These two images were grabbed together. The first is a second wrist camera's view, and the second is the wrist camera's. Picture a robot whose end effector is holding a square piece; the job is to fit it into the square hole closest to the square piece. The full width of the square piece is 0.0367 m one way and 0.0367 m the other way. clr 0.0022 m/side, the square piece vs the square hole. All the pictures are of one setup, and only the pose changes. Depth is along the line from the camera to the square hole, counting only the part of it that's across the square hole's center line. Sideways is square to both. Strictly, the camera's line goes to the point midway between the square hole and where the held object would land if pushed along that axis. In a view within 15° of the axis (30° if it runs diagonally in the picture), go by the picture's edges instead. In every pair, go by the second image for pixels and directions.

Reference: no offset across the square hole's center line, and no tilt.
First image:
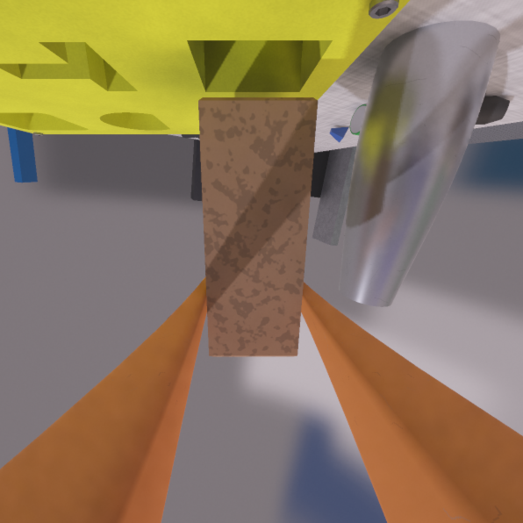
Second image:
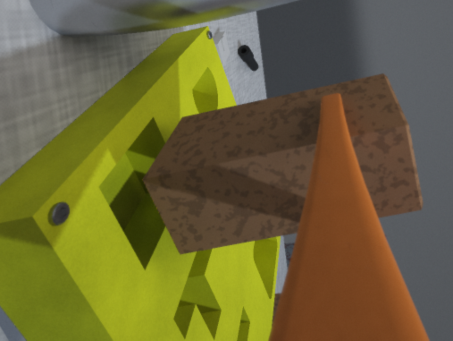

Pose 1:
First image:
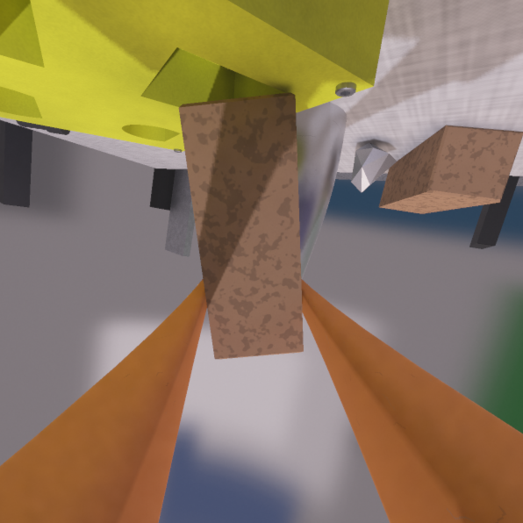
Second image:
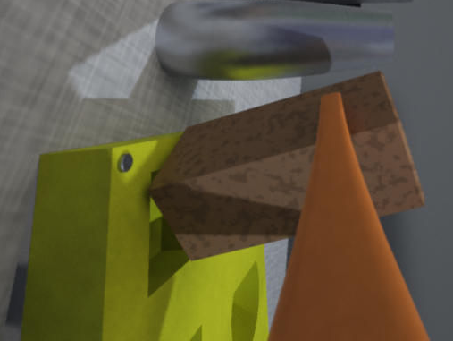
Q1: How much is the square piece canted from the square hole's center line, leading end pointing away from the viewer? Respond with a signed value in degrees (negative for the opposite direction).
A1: 6
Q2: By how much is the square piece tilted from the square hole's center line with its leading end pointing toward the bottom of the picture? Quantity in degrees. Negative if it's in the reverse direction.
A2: 9
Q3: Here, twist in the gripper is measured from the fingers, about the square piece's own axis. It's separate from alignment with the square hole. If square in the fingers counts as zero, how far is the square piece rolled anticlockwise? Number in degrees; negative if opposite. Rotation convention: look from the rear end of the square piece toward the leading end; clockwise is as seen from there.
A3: 0
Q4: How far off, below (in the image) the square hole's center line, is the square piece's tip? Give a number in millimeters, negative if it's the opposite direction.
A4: -9.3
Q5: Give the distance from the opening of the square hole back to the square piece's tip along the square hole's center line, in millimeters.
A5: 3.9

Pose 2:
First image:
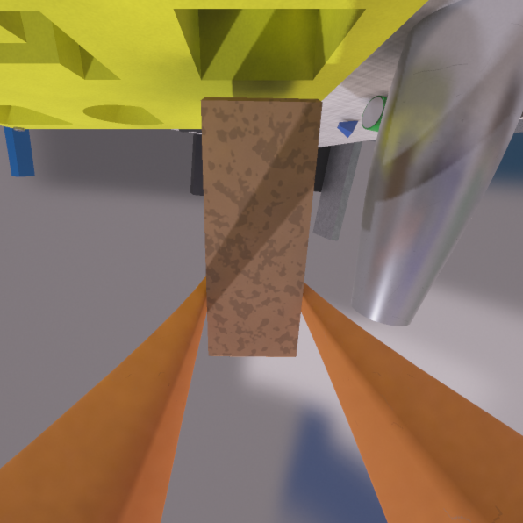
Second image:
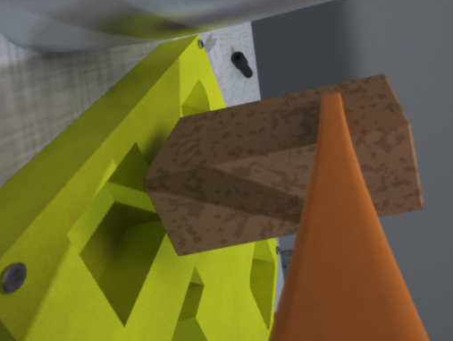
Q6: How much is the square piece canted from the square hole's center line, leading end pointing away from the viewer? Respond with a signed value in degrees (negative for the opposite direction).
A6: -1
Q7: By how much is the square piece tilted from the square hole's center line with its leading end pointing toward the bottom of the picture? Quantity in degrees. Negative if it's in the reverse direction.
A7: -1
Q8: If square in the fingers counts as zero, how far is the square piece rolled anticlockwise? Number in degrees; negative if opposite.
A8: 0
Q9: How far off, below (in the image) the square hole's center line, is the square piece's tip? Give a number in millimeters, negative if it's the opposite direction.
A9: -11.4
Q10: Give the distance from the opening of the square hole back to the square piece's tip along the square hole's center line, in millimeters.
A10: 11.0

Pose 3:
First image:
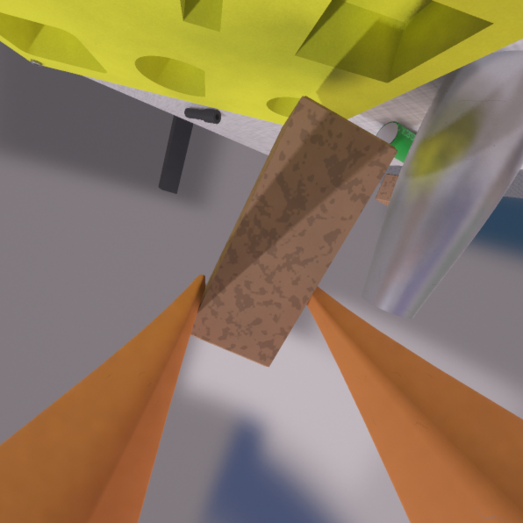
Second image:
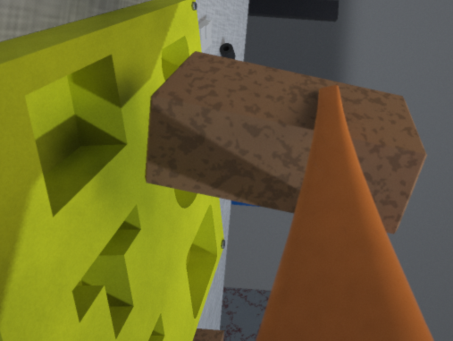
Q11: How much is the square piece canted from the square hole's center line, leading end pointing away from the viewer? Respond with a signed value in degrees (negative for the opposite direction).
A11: -7
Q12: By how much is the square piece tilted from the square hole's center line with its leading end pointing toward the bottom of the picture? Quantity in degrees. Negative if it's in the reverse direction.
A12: -14
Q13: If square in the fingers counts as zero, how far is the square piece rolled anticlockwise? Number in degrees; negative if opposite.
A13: -1
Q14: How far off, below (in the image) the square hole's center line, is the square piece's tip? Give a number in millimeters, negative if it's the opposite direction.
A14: -4.2
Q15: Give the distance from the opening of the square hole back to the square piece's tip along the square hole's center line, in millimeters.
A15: 25.7

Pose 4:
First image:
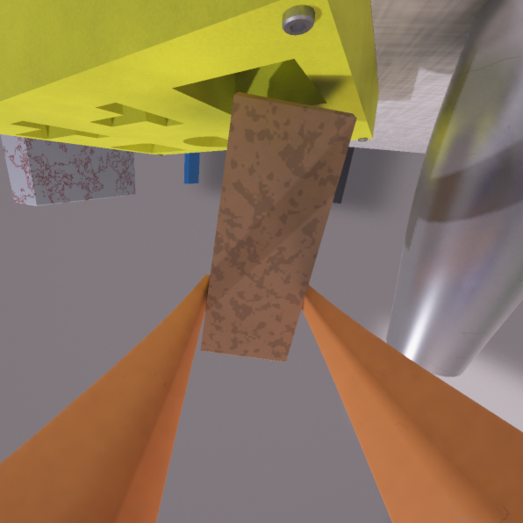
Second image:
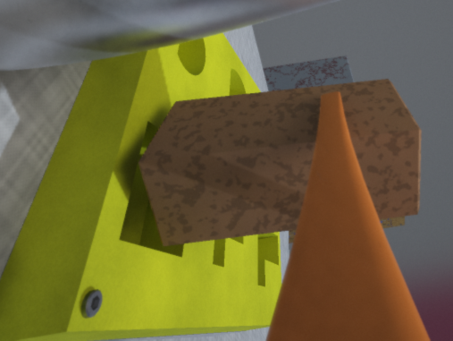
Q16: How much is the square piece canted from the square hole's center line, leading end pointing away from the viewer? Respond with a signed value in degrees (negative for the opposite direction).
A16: -9
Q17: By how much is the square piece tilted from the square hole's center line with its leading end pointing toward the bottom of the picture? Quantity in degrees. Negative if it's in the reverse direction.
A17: -5
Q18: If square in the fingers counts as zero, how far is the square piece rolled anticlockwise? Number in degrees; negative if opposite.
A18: 0
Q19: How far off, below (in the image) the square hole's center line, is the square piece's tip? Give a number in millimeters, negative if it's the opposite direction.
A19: -7.9
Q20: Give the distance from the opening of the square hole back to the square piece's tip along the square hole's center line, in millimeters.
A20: 5.8
